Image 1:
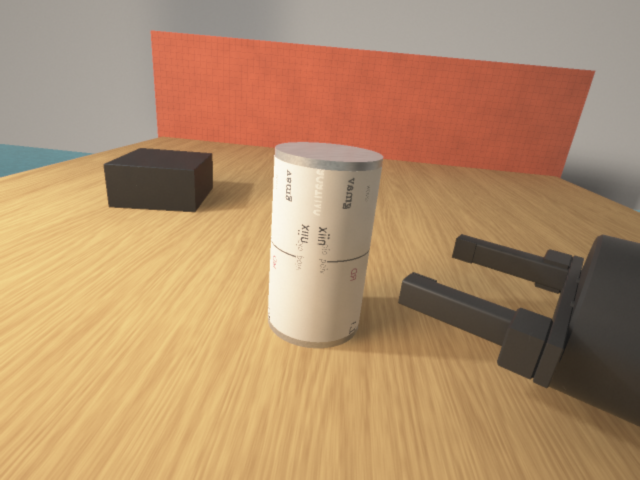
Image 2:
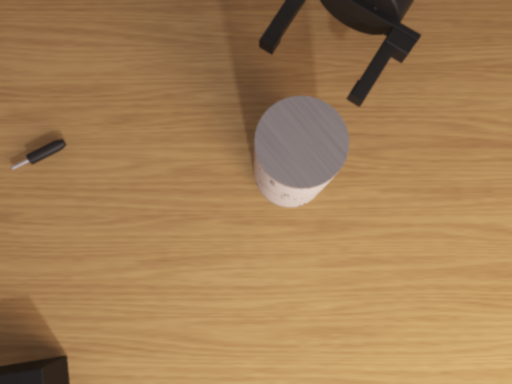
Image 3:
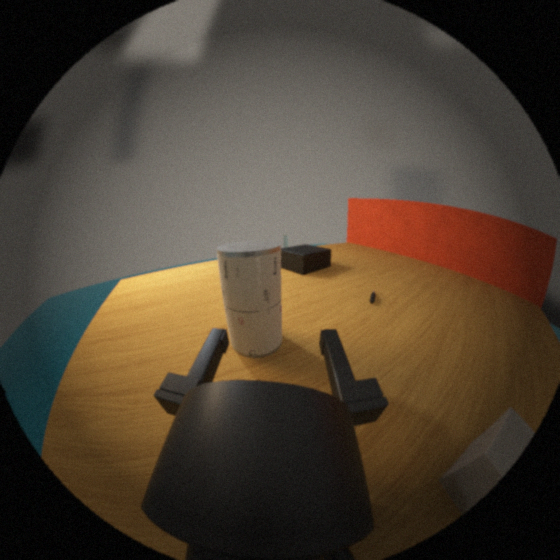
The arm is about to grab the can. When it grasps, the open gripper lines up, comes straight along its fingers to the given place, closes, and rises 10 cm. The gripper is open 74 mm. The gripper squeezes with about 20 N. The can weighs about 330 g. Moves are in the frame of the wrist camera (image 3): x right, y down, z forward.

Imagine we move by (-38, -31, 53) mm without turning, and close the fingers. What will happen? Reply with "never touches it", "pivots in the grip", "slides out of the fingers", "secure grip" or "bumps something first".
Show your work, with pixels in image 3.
Open fingertips: (207, 293) and (273, 293)
Their height above the table: 72 mm
Way in: a finger hits the can at (273, 291).
Answer: bumps something first

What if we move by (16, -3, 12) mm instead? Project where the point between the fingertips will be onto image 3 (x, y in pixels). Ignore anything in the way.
(292, 330)

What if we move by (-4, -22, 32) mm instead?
(269, 304)

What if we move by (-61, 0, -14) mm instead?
(194, 338)

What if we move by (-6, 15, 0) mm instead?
(265, 354)

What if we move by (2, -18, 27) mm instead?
(276, 309)

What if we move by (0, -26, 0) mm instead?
(273, 304)

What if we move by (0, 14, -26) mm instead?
(272, 368)
